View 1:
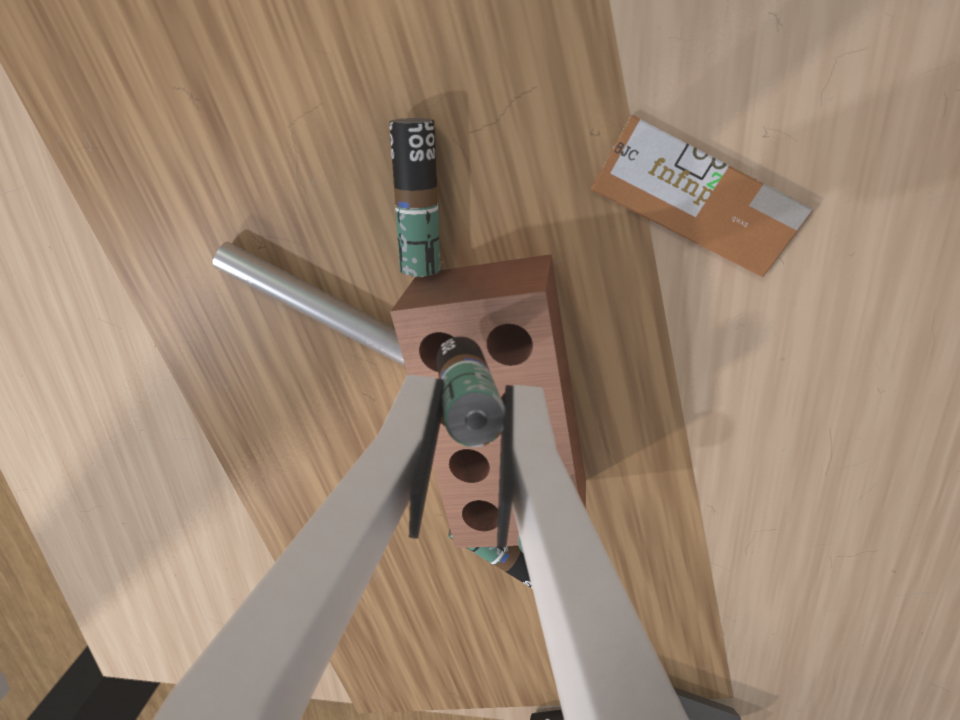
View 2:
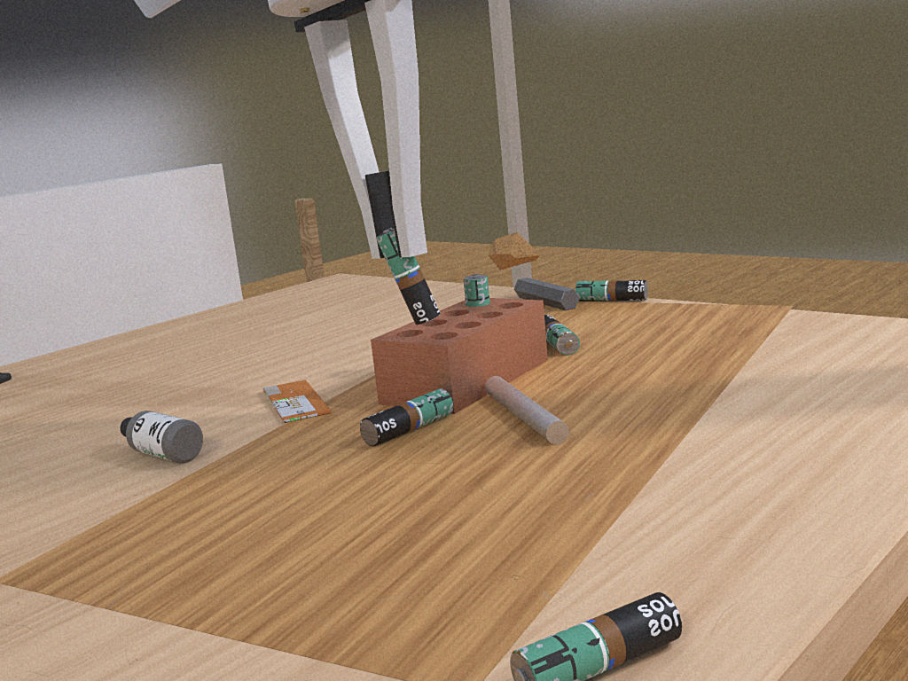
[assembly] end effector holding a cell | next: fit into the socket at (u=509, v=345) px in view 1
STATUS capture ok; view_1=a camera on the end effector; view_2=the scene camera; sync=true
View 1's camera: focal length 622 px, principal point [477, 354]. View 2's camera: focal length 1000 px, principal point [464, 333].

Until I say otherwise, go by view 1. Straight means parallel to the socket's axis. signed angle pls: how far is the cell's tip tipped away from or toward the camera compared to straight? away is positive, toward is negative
+15°

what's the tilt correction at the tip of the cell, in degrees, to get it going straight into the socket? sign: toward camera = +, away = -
+15°

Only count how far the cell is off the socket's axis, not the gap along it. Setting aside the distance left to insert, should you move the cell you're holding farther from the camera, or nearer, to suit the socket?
Nearer

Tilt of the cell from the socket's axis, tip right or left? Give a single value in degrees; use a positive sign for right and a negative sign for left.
-11

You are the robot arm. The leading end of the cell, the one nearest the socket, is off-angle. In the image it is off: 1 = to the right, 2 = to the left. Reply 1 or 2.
2

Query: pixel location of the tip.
[459, 358]

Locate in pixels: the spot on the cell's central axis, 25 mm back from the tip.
[466, 384]

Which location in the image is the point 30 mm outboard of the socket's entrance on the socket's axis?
[497, 392]

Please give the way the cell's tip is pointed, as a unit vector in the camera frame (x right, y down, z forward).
[-0.10, -0.27, 0.96]

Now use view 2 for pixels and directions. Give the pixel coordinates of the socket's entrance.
[409, 333]

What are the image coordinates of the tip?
[428, 319]

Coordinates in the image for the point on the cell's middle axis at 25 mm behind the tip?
[408, 275]

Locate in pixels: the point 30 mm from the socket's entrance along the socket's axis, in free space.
[403, 278]

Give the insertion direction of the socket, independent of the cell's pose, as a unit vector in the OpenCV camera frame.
[0.10, 0.96, 0.25]

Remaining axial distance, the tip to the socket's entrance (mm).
8.8 mm

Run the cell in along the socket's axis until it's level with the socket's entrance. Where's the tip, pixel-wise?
[429, 335]

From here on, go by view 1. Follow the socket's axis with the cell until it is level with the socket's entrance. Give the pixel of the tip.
[464, 346]

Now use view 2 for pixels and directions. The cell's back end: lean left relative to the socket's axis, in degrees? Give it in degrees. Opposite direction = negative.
18
